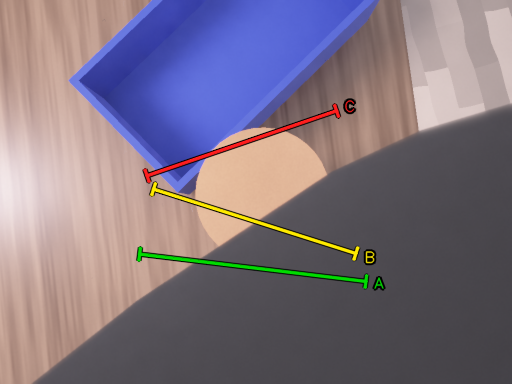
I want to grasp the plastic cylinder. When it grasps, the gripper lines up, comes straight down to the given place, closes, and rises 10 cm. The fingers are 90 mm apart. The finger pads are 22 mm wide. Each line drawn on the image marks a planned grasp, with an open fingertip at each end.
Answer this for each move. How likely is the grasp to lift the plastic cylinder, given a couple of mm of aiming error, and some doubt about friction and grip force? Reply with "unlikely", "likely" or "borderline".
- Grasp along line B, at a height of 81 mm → likely
